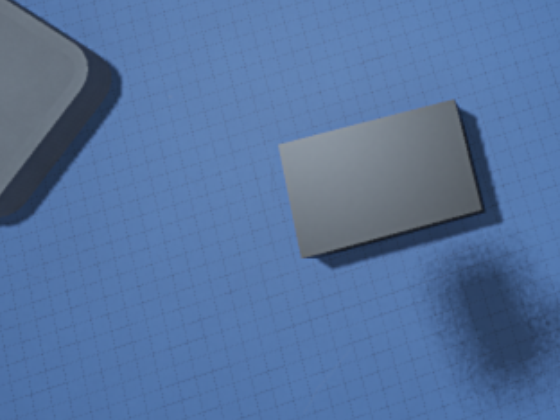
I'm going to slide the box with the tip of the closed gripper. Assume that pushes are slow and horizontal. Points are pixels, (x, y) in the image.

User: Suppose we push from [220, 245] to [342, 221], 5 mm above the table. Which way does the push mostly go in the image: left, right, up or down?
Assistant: right

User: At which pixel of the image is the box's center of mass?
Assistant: [384, 179]

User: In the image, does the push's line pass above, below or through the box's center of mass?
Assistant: Below it

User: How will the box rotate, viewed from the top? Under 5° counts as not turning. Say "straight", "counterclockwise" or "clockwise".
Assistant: counterclockwise
